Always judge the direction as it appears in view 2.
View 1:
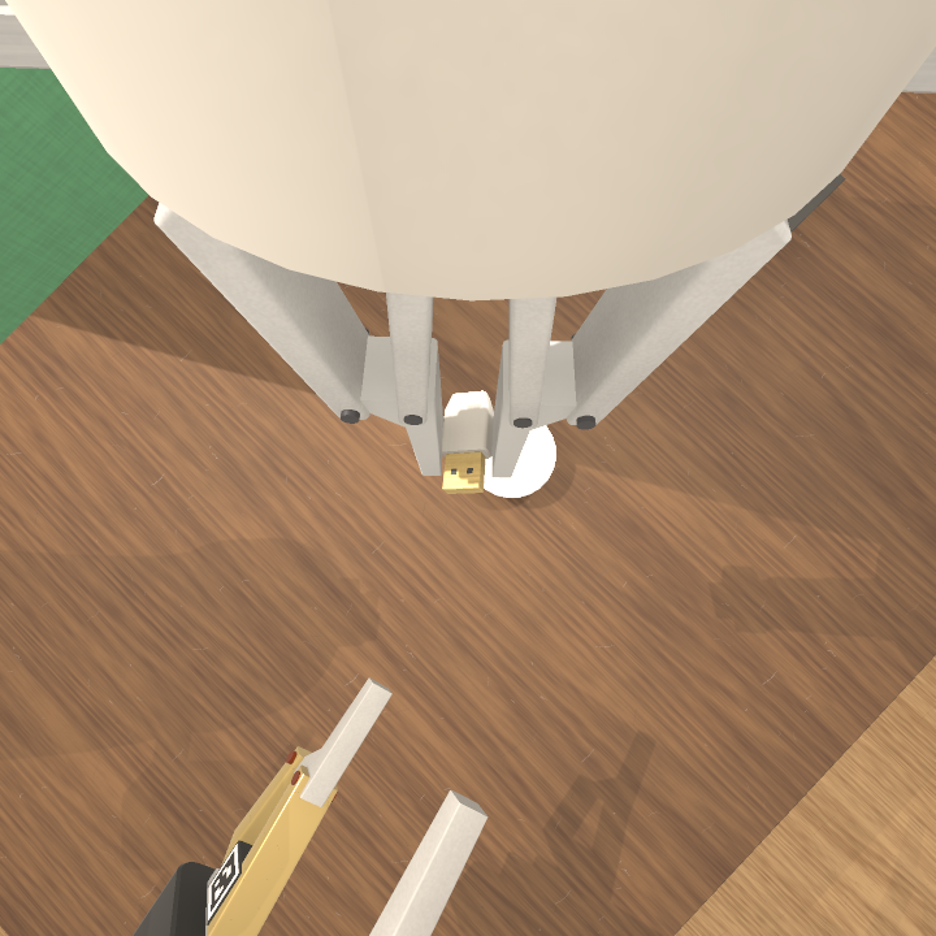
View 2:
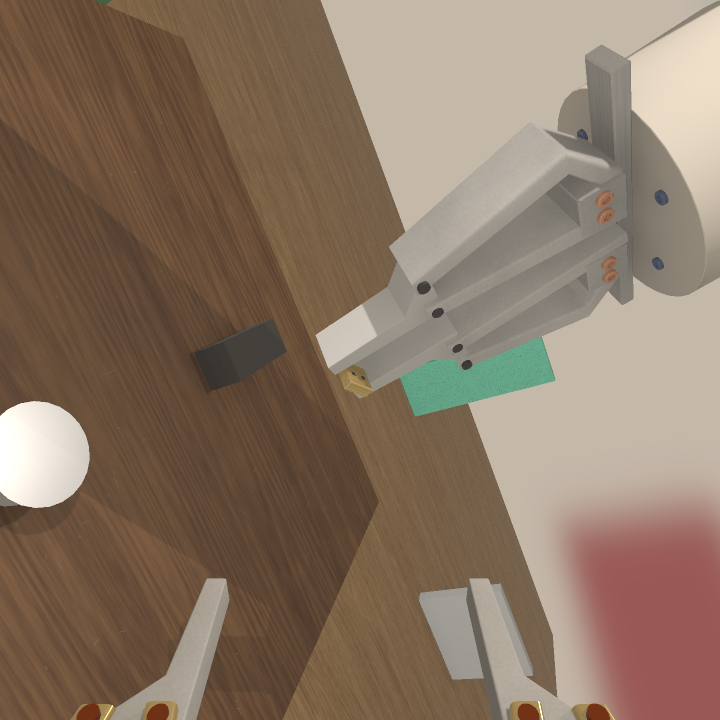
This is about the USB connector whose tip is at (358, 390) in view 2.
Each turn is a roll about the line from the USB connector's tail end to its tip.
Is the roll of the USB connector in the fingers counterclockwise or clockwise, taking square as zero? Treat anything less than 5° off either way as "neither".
counterclockwise
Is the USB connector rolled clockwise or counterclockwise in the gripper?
counterclockwise
